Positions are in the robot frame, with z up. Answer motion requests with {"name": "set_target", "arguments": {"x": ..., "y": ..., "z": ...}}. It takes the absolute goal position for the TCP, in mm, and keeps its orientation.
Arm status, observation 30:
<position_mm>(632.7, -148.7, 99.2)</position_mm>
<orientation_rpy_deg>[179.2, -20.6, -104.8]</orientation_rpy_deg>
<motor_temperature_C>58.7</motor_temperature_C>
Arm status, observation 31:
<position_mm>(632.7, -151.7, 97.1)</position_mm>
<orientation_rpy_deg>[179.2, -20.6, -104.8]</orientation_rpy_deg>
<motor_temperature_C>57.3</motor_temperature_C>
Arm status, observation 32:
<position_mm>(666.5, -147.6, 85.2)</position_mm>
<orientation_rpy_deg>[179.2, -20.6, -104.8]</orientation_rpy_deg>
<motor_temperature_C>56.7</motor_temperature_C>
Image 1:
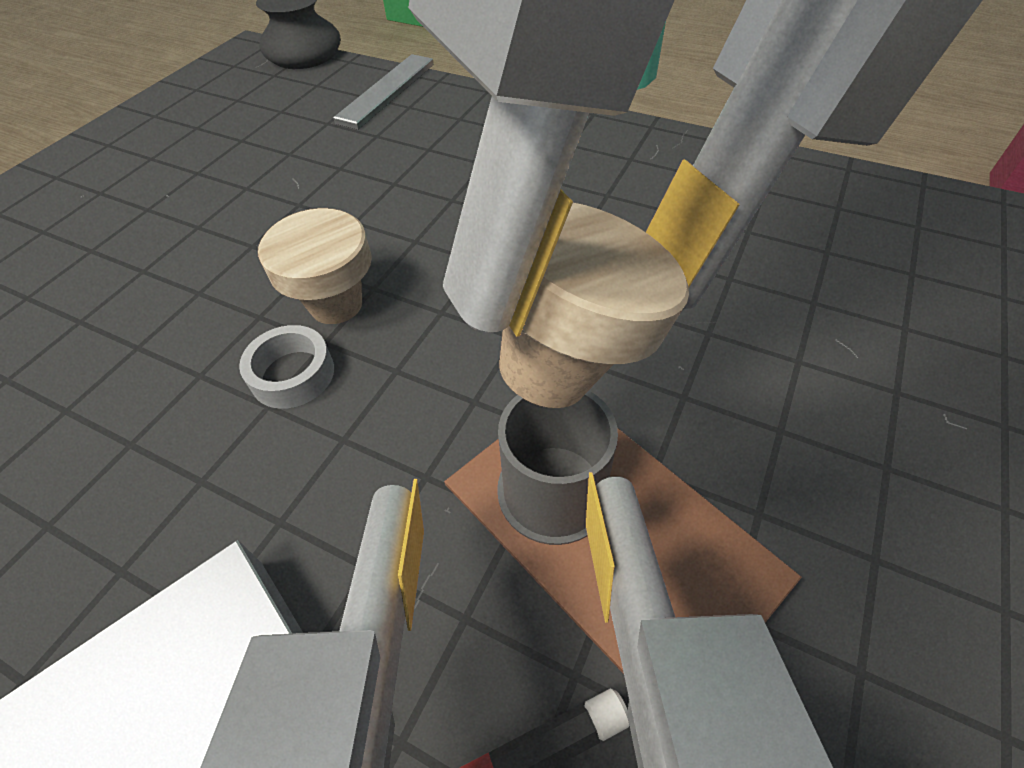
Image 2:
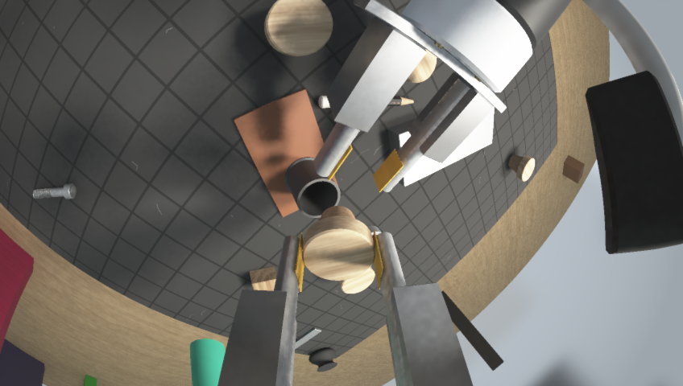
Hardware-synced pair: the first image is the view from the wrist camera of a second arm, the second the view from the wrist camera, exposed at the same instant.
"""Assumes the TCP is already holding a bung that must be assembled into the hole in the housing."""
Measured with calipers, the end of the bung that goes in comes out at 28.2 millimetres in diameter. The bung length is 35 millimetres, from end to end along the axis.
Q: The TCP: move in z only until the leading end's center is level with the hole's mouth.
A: {"name": "set_target", "arguments": {"x": 666.5, "y": -147.6, "z": 60.4}}
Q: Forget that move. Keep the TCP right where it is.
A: {"name": "set_target", "arguments": {"x": 666.5, "y": -147.6, "z": 85.2}}
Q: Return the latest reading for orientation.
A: [179.2, -20.6, -104.8]
